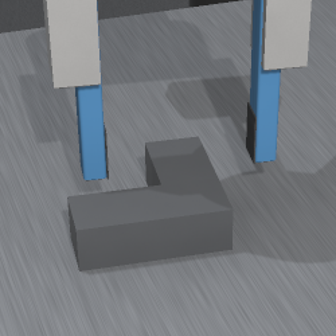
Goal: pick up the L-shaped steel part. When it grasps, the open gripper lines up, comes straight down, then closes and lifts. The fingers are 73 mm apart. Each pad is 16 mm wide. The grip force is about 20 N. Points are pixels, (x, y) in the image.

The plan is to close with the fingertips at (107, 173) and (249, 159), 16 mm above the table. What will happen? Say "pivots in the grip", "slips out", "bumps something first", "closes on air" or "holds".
holds
